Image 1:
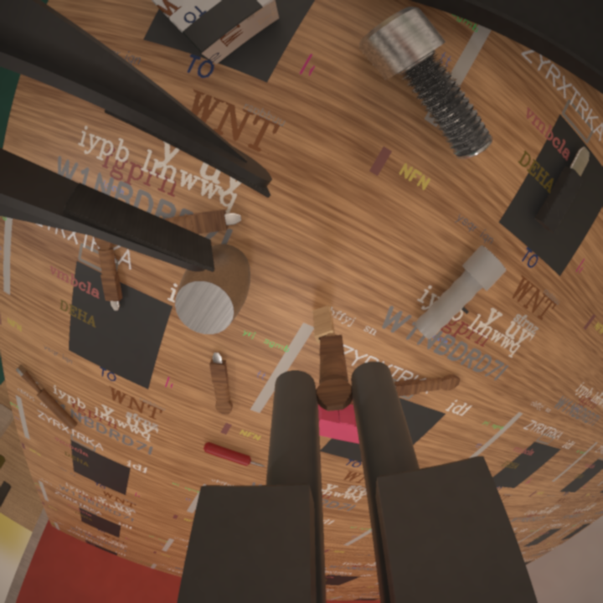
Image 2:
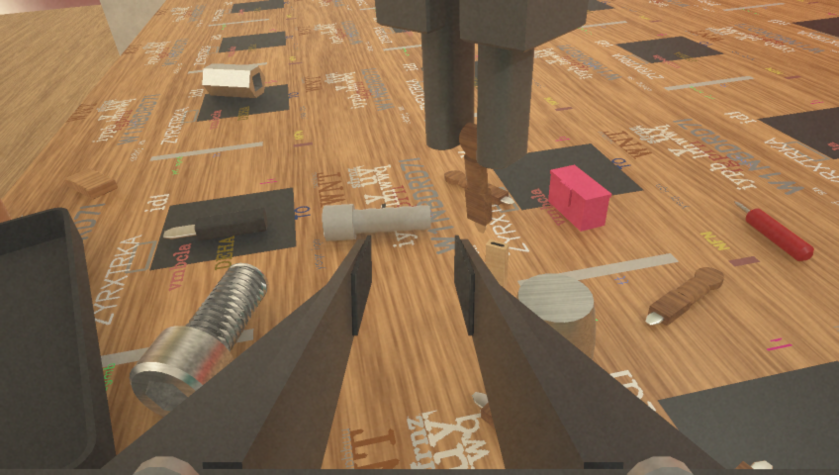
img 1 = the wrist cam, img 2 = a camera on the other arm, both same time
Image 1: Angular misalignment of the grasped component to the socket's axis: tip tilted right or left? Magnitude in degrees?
right, 2 deg
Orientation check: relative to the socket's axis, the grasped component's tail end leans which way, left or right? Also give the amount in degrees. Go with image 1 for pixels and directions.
left, 2 deg
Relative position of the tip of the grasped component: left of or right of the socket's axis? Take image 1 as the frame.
right
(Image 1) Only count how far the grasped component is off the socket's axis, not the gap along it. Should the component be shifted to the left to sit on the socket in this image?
Yes
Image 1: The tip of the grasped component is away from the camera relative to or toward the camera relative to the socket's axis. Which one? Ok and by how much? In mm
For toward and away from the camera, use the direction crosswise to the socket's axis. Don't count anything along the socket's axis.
toward, 8 mm
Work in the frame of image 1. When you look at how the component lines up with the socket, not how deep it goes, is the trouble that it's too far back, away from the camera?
No
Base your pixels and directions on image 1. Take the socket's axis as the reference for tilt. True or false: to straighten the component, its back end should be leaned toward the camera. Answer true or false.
false
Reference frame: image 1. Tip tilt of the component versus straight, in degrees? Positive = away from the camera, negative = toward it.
+9°
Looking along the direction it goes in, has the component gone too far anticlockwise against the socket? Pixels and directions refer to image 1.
No
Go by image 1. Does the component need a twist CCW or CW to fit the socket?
It needs a 14° twist CCW.
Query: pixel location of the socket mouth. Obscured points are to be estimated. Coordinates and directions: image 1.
[324, 337]
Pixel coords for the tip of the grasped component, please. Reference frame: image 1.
[331, 333]
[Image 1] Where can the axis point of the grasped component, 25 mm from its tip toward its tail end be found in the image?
[332, 362]
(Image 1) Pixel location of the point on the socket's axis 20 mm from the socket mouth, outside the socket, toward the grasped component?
[327, 363]
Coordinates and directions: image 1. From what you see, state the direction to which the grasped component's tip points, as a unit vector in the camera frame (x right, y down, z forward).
[0.05, -0.34, 0.94]
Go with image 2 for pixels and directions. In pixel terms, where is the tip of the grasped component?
[480, 232]
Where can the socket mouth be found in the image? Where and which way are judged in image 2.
[497, 244]
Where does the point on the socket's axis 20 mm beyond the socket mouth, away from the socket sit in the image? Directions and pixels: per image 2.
[499, 205]
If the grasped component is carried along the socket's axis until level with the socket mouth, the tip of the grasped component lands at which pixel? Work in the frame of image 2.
[480, 250]
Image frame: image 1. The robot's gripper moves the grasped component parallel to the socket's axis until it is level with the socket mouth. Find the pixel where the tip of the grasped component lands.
[329, 321]
